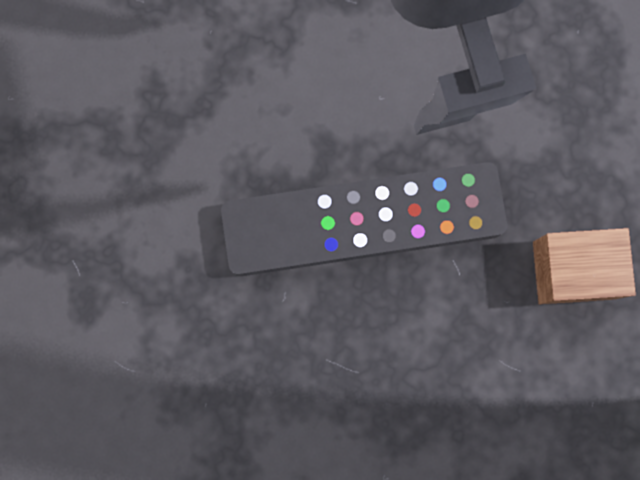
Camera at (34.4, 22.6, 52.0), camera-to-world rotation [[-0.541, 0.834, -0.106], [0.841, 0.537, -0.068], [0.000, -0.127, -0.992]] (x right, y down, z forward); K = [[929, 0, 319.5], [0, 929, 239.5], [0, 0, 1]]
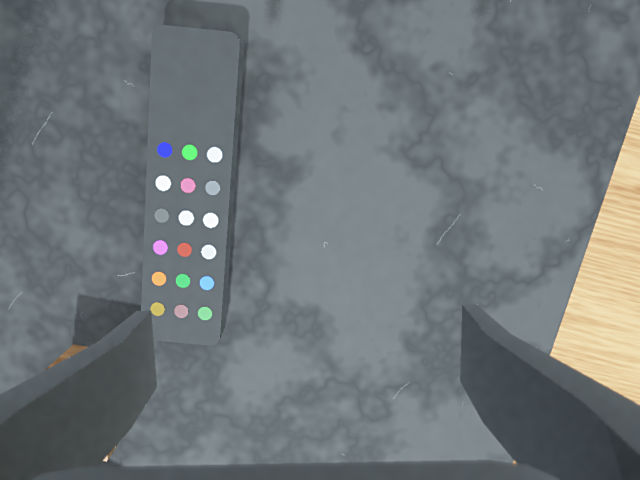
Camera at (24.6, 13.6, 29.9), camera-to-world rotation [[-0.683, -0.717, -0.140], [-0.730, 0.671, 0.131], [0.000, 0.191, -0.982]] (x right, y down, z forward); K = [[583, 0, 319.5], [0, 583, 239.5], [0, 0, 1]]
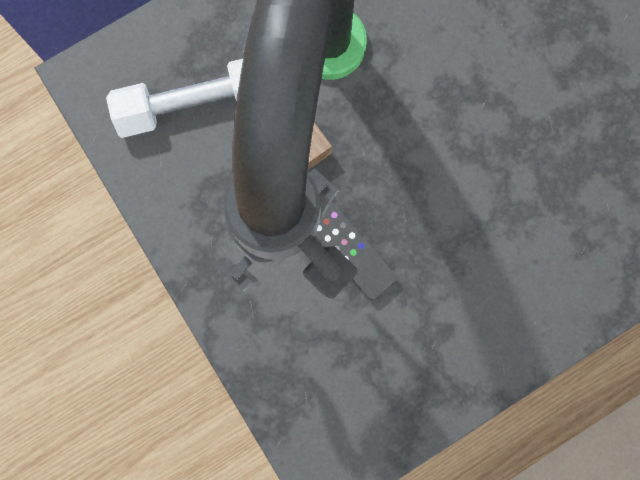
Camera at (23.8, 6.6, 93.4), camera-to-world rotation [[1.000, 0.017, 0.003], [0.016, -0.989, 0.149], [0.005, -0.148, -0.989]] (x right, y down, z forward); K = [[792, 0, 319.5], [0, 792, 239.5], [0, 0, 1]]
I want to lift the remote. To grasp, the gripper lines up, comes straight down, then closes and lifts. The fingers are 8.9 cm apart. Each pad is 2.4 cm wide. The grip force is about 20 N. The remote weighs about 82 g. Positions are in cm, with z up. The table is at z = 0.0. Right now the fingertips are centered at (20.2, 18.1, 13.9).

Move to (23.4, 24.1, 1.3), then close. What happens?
It's held firmly, and lifts cleanly.

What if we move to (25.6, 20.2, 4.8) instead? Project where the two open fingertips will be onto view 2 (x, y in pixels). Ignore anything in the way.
(90, 216) and (294, 212)

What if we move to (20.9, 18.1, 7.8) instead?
(186, 279) and (413, 275)

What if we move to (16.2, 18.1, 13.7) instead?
(252, 438) and (545, 432)

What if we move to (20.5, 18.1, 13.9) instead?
(148, 342) and (455, 336)

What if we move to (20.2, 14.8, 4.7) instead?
(265, 221) and (468, 217)

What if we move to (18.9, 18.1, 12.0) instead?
(200, 355) and (473, 349)

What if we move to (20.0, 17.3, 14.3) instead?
(177, 341) and (492, 335)
